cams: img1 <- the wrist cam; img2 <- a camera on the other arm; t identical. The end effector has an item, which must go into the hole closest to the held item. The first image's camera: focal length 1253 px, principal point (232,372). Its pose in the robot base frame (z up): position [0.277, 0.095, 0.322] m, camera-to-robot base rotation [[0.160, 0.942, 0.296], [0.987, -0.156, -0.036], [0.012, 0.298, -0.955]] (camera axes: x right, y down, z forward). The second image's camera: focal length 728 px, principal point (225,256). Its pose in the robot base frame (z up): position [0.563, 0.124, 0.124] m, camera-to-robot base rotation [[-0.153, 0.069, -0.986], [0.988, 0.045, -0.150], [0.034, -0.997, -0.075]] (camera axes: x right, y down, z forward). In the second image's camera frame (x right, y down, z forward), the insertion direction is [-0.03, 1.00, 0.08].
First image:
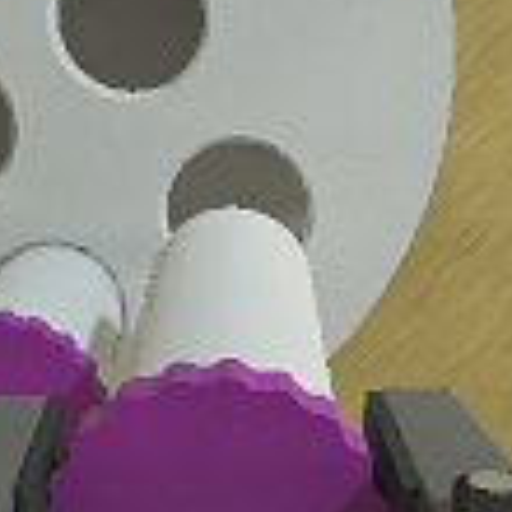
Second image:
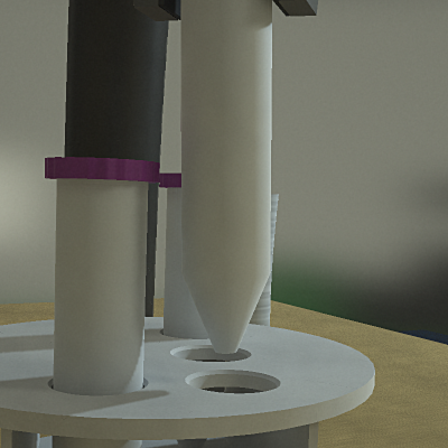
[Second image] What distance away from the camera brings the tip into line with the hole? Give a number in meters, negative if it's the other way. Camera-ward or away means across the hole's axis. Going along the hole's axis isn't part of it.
+0.0055
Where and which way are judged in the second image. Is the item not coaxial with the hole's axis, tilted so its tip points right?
yes
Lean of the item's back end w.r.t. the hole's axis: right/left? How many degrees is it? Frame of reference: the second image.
left, 2°
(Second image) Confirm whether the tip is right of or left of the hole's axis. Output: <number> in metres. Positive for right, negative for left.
-0.0027
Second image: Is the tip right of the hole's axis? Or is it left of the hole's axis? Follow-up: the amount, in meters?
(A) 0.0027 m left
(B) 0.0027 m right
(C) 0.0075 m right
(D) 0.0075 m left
A
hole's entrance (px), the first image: (237,213)
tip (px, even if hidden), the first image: (233,253)
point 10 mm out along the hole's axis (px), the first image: (237,222)
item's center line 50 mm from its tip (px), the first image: (228,324)
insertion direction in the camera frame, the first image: [-0.01, -0.30, 0.95]
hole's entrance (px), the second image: (232,380)
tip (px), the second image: (225,351)
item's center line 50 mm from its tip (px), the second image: (226,198)
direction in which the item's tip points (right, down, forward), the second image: [0.00, 1.00, 0.09]
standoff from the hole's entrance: 0.0111 m
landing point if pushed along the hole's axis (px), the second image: (224,384)
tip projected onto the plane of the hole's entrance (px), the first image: (232,242)
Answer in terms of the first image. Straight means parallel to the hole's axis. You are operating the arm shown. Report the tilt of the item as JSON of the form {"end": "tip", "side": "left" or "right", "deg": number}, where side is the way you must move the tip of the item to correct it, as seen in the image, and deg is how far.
{"end": "tip", "side": "left", "deg": 2}
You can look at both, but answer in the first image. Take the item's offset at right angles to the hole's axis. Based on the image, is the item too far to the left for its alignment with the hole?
Yes
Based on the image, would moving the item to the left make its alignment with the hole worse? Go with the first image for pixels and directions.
Yes
